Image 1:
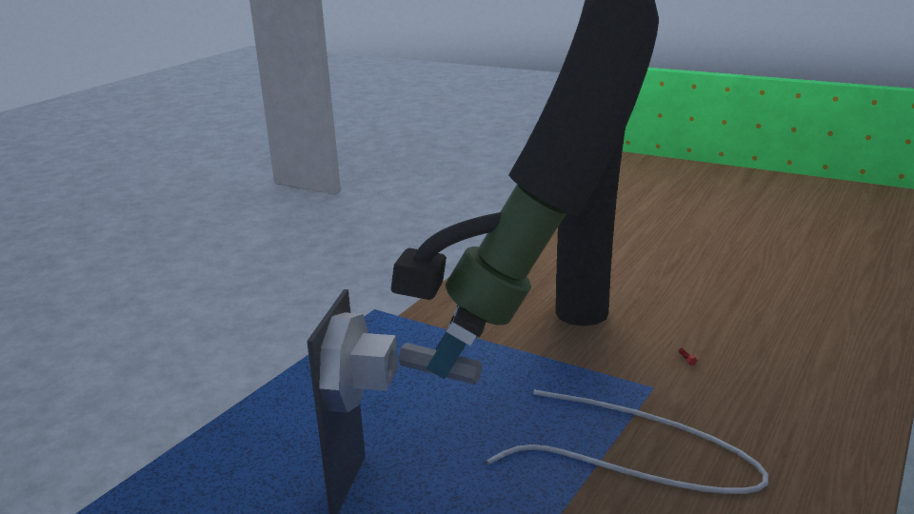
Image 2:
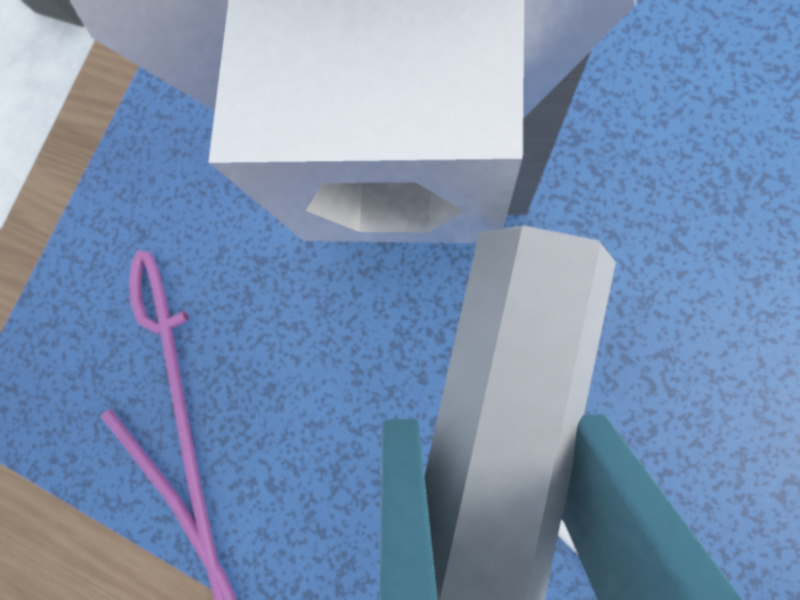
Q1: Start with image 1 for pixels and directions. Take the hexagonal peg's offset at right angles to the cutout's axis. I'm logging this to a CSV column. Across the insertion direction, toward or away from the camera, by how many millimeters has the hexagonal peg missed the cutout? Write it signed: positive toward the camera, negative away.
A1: -22.3
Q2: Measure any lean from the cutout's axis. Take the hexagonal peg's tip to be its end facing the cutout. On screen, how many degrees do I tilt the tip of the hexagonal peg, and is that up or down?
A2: 9°, down
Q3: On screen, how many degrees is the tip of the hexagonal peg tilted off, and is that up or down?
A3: 9°, up
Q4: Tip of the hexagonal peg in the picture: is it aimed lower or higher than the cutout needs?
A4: higher
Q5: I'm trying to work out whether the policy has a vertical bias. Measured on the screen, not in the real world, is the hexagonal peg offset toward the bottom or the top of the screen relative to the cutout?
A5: Top
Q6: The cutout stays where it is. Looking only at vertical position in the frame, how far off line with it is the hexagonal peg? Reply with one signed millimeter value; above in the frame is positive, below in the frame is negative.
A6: +8.0 mm
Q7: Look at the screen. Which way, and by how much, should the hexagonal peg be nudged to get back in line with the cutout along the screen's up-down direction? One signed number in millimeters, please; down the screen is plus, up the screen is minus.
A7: +8.0 mm
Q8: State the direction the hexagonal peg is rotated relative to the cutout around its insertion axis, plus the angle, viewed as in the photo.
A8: clockwise, 3°
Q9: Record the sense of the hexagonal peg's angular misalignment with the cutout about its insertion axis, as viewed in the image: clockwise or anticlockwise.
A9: clockwise
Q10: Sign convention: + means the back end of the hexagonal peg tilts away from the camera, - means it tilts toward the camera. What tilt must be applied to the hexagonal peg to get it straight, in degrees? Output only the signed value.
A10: +7
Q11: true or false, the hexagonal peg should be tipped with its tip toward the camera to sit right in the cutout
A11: true
